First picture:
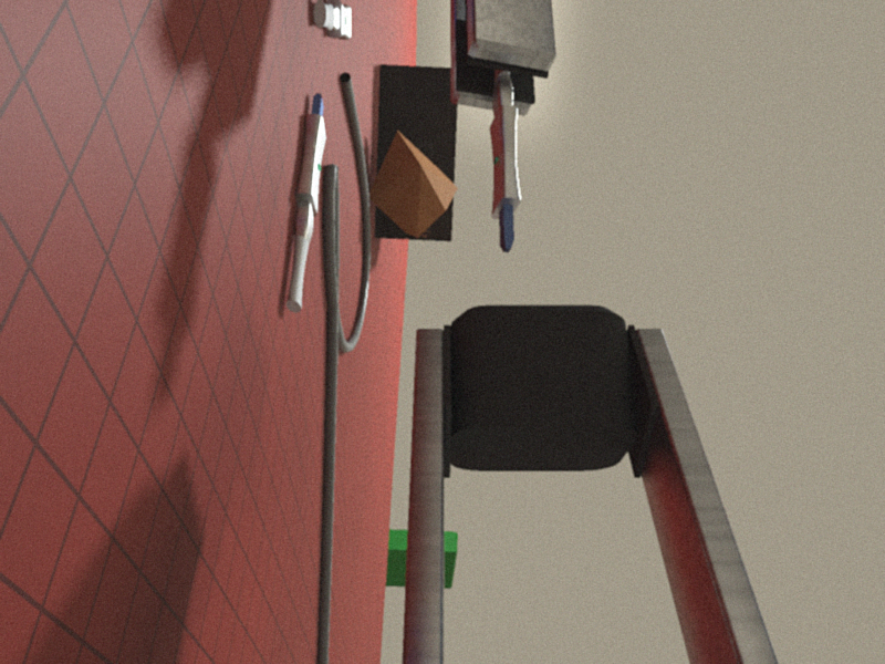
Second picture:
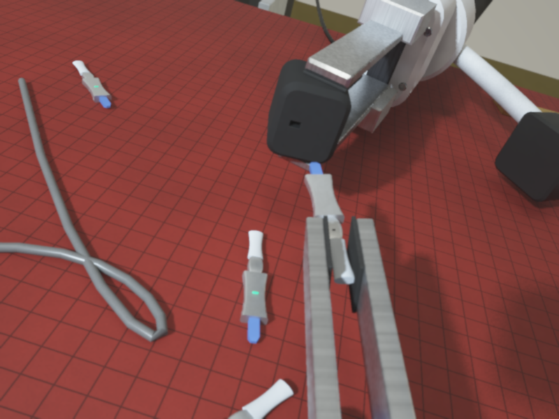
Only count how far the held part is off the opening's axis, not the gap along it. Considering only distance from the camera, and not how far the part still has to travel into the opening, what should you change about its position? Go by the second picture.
Move it closer to the camera

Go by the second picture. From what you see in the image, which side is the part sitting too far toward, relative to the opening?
The right

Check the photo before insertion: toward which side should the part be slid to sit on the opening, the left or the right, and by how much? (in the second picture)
The left, 6.1 mm

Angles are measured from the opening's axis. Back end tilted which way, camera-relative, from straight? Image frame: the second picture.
Away from the camera.

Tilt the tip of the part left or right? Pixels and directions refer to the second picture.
Right

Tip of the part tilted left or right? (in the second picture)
Left

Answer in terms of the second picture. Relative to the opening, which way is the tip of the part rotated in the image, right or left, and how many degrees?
Left, 6.4 degrees

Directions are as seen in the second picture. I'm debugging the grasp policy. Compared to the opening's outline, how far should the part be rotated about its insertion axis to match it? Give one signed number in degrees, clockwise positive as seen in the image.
11.1°

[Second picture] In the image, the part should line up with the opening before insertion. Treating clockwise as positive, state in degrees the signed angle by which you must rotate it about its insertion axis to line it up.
+11.1°

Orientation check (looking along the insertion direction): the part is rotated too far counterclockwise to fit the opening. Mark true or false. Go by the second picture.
True
